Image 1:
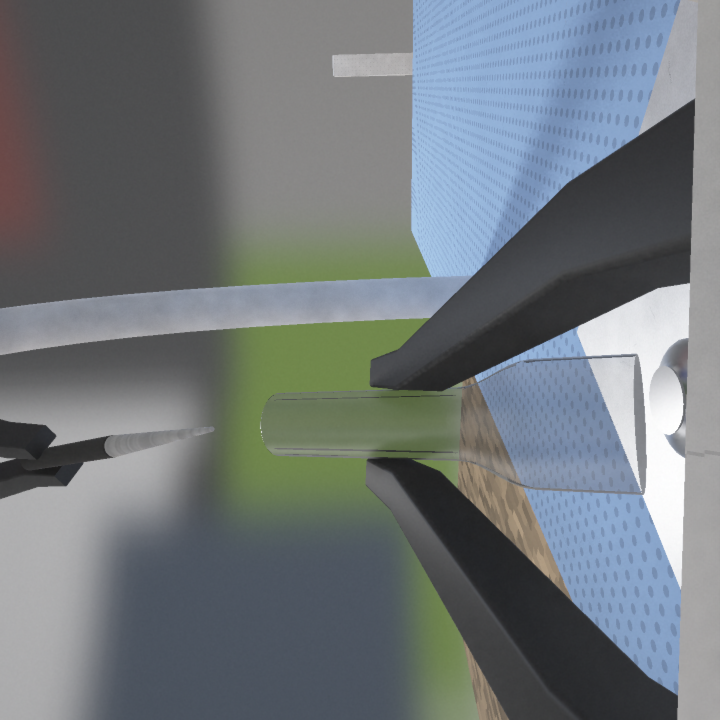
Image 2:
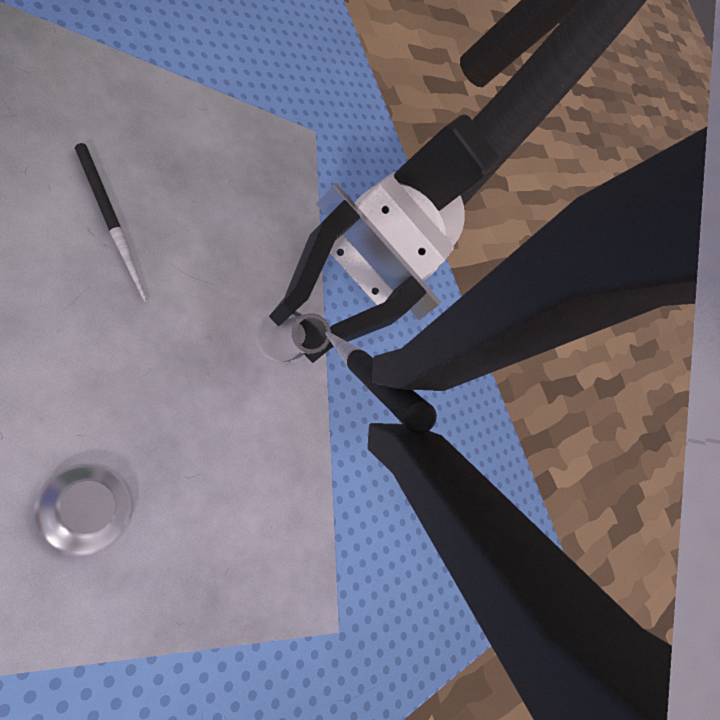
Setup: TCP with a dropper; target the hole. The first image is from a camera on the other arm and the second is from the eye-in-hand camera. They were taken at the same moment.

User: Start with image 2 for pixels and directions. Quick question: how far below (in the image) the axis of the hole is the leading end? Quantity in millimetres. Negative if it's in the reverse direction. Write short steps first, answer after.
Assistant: Leading end at [327, 333], hole at [311, 333]
Gap along the axis ≈ 22.7 mm
Pushed straight in, it lands at [315, 333]
Its miss has a component of 0.5 px toward the bottom of the picture
Scale that way ≈ 2.35 px/mm
Offset = 0.5 / 2.35 = 0.2 mm
=> 0.2

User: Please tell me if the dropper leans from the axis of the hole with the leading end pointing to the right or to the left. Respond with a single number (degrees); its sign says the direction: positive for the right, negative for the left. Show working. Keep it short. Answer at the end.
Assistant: Leading end at [327, 333]
50 mm back along its center line: [357, 360]
If it were straight, that would be at [362, 330]
The difference has a component of 3.9 px to the left
At about 3.07 px/mm, that's 3.9 / 3.07 = 1.3 mm
Its back end leans asin(1.3 / 50) = 1° that way, so its leading end points to the right
=> 1

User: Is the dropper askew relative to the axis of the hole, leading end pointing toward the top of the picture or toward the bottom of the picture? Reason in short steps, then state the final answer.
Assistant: Leading end at [327, 333]
50 mm back along its center line: [357, 360]
If it were straight, that would be at [362, 330]
The difference has a component of 30.3 px toward the bottom of the picture
At about 3.19 px/mm, that's 30.3 / 3.19 = 9.5 mm
Its back end leans asin(9.5 / 50) = 11° that way, so its leading end points toward the top of the picture
=> Up
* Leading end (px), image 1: [212, 429]
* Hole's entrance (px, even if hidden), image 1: [278, 424]
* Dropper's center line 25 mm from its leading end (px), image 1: [160, 438]
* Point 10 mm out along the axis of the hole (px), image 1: [249, 424]
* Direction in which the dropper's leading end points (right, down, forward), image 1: [0.79, -0.18, -0.59]
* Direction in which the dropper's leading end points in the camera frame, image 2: [-0.24, -0.21, 0.95]
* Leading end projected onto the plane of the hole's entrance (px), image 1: [276, 429]
